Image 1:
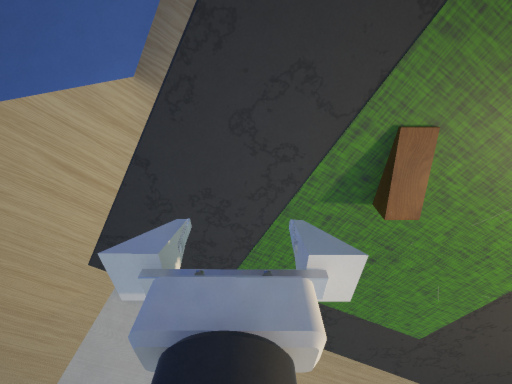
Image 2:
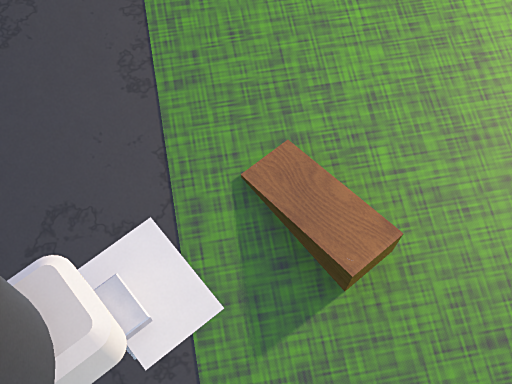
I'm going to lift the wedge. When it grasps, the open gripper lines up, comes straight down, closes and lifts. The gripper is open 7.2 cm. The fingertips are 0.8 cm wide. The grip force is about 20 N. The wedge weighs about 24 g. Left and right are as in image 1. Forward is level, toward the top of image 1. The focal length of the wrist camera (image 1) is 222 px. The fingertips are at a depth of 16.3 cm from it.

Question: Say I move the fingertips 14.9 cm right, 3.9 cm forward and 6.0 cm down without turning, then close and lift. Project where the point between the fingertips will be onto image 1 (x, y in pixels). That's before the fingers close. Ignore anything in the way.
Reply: (413, 143)

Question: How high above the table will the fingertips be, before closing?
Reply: 0.4 cm

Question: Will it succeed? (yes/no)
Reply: yes
